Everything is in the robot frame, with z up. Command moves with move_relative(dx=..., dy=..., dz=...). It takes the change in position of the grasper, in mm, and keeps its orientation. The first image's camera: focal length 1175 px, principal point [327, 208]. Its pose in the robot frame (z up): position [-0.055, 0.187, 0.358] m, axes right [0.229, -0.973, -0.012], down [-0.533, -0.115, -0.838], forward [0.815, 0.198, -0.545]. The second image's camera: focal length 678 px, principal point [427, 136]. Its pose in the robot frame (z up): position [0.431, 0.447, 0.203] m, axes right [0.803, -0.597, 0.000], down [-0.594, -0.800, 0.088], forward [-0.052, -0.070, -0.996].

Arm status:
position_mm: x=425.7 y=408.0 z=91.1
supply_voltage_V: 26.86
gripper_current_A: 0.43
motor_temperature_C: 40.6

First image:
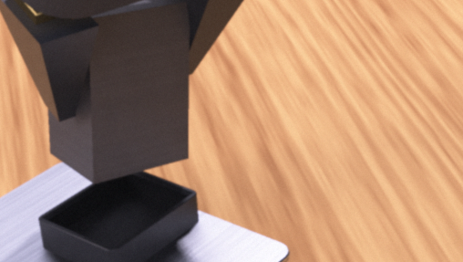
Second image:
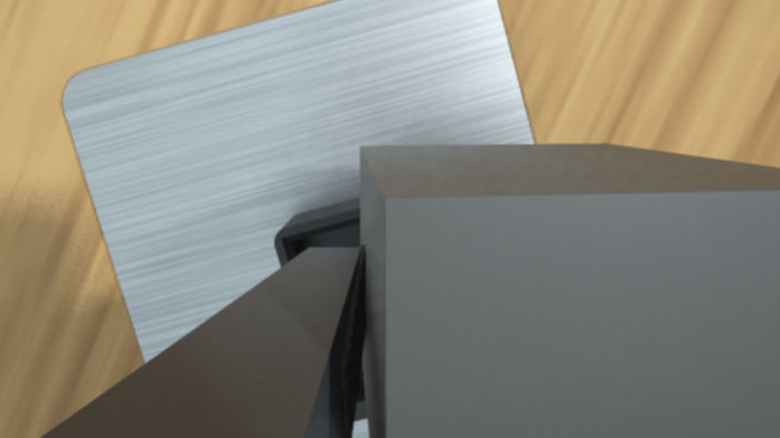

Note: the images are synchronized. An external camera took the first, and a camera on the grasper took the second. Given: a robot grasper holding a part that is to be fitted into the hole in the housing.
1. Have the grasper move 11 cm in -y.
move_relative(dx=0.0, dy=-110.0, dz=0.0)

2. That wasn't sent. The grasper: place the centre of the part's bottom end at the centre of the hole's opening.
move_relative(dx=-21.4, dy=-6.3, dz=-15.0)
